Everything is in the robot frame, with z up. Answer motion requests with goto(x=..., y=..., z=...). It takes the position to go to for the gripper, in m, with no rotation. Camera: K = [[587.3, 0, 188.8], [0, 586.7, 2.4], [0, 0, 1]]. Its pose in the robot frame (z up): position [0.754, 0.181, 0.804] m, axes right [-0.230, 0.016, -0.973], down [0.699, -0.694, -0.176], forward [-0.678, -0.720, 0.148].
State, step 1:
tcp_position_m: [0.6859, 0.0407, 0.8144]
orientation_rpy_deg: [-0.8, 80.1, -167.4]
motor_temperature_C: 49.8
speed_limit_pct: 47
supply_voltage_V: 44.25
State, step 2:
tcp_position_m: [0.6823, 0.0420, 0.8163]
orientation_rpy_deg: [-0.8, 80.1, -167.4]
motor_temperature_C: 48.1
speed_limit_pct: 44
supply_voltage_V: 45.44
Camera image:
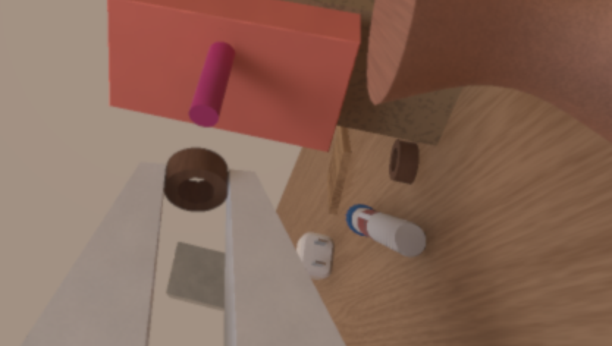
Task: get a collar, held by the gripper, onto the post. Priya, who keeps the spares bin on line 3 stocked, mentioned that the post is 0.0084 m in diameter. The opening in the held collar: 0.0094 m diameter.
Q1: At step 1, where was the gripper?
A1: [0.6859, 0.0407, 0.8144]
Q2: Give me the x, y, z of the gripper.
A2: [0.6823, 0.0420, 0.8163]
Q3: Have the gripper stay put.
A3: goto(x=0.6823, y=0.0420, z=0.8163)
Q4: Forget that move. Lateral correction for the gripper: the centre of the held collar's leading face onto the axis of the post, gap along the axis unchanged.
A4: goto(x=0.6813, y=0.0470, z=0.8178)
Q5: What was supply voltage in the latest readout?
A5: 45.44 V
